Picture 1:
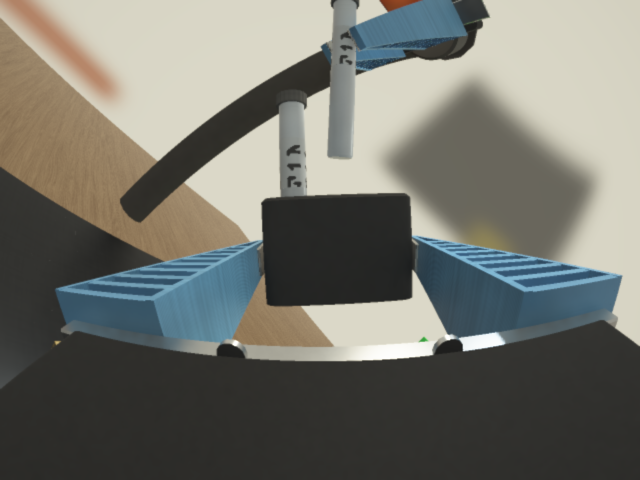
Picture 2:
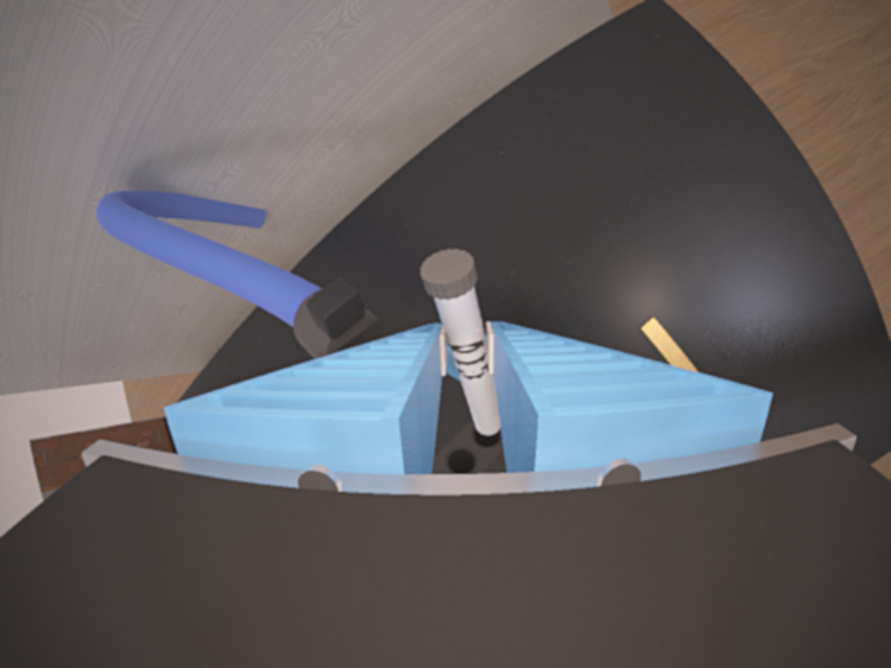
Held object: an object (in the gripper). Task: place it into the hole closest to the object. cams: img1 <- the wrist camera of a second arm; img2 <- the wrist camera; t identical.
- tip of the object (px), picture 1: [339, 158]
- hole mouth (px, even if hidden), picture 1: [336, 197]
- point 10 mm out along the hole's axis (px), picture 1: [335, 175]
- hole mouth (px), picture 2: [487, 433]
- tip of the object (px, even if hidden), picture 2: [489, 423]
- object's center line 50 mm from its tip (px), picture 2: [471, 358]
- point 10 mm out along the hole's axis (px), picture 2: [488, 425]
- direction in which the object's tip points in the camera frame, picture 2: [0.21, 0.64, 0.74]
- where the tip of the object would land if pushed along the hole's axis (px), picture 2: [487, 440]
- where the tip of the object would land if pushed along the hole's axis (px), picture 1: [341, 197]
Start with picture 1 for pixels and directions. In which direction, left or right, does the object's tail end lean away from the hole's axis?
right
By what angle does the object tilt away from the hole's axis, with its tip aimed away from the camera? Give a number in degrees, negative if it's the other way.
8.2
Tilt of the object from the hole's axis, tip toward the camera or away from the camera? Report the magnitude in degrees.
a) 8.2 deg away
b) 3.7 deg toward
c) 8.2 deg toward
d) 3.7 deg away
a
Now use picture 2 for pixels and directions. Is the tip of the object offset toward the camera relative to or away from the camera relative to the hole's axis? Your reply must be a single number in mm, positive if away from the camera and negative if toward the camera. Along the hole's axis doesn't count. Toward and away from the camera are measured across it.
-4
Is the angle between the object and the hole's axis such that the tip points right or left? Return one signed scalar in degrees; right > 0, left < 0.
9.8
